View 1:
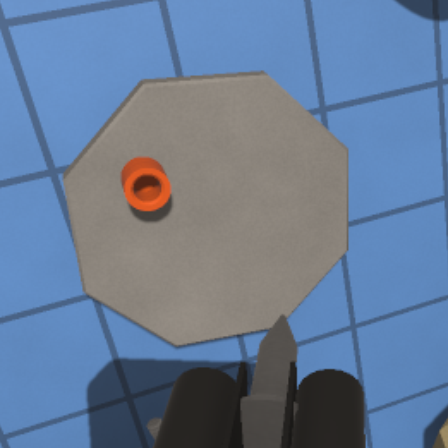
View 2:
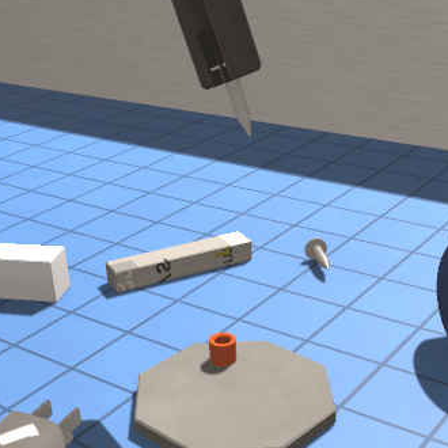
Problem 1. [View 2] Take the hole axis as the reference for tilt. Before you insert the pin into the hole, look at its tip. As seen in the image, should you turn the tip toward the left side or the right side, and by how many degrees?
The left side, 17 degrees

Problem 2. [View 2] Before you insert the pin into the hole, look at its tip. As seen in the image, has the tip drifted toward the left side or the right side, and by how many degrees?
The right side, 17 degrees

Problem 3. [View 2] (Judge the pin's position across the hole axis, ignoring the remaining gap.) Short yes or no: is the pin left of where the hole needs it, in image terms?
No

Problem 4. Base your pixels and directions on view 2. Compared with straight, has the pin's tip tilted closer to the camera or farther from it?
Closer to the camera.

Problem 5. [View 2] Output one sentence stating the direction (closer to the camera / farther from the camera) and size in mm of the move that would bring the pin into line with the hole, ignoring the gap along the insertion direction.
Move it 1.9 mm farther from the camera.

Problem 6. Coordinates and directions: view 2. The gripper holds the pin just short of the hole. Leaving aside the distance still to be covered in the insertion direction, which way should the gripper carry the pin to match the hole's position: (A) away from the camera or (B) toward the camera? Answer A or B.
A

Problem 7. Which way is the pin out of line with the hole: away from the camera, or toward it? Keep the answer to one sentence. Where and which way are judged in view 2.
It is out of line toward the camera.
